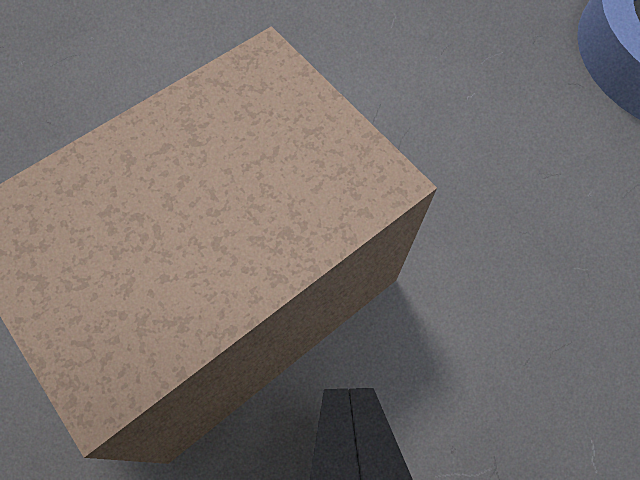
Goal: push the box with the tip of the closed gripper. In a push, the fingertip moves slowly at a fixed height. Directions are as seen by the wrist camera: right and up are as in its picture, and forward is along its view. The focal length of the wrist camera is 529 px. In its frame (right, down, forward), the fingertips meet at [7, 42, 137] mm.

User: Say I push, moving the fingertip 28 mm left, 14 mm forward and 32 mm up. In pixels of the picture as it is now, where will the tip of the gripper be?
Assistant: [246, 275]

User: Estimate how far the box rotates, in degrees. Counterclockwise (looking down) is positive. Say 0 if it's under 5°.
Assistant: 0

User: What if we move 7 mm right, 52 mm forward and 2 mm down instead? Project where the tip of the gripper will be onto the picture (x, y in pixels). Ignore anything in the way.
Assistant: [359, 364]

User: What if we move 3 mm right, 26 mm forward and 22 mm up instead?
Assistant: [354, 306]

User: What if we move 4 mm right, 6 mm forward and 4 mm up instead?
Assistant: [360, 381]

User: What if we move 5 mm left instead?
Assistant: [327, 403]

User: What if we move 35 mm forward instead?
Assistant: [342, 370]
